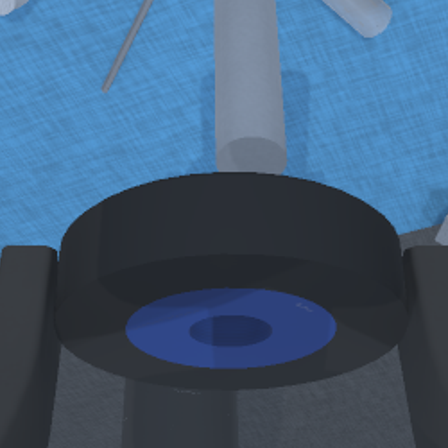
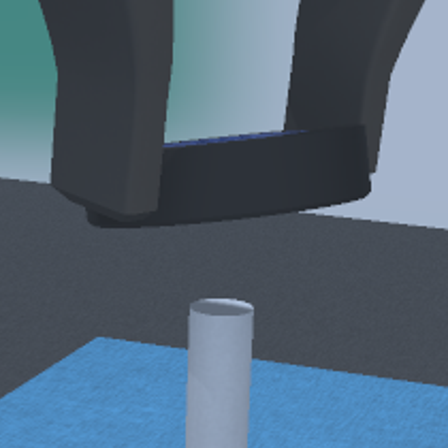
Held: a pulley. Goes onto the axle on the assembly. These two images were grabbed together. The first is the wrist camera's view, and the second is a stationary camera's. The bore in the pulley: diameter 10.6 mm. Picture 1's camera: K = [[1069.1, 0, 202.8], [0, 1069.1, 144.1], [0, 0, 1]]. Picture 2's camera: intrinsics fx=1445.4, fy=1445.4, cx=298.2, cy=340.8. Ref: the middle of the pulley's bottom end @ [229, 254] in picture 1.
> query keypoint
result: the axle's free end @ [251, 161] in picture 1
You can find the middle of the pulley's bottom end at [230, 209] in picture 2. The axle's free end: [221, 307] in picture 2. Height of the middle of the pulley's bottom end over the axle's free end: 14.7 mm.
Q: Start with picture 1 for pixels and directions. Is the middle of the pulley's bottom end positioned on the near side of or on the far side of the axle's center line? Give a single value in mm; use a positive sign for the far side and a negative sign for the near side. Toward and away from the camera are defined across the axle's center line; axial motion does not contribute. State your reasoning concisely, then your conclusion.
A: Picture 1: leading end at [229, 254], axle at [251, 161]
Picture 2: leading end at [230, 209], axle at [221, 307]
Let g be the gap along the axis, d the offset away from picture 1's camera, and s the offset to the right in picture 1
s ≈ -3.4 mm
In picture 1 it looks 12.0 mm out along the axis: 0.73 g + 0.68 d + 0.01 s = 12.0
In picture 2 it looks 0.8 mm across the axis (right is positive): -0.77 d - 0.64 s = 0.8
Solving: g = 14.8 mm, d = 1.8 mm
Answer: 1.8

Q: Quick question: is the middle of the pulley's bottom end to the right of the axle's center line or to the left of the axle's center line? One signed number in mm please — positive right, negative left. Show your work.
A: Leading end at [229, 254], axle at [251, 161]
Gap along the axis ≈ 14.7 mm
Pushed straight on, it lands at [227, 171]
Its miss has a component of 24.0 px left
Scale that way ≈ 7.14 px/mm
Offset = 24.0 / 7.14 = 3.4 mm
Answer: -3.4

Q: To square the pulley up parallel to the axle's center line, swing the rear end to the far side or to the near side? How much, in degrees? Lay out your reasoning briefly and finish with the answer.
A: Leading end at [229, 254]
10 mm back along its center line: [230, 325]
If it were straight, that would be at [230, 317]
The difference has a component of 9.2 px to the far side
At about 4.55 px/mm, that's 9.2 / 4.55 = 2.0 mm
Its rear end leans asin(2.0 / 10) = 12° that way, so its leading end points to the near side
Answer: near side, 12°

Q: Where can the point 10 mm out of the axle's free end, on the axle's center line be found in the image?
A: [253, 216]

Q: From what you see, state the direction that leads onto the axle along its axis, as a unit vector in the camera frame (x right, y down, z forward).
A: [0.00, -0.72, 0.69]

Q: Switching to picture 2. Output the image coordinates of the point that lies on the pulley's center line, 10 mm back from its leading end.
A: [223, 145]

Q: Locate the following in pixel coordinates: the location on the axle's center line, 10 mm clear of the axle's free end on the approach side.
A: [224, 244]

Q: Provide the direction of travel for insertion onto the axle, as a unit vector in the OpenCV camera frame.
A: [-0.05, 0.95, 0.29]

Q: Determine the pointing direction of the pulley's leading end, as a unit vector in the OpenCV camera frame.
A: [0.10, 0.98, 0.17]

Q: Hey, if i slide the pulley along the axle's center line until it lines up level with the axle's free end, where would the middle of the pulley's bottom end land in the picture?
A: [226, 300]

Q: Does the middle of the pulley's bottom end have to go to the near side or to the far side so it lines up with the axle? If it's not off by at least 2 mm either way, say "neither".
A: near side
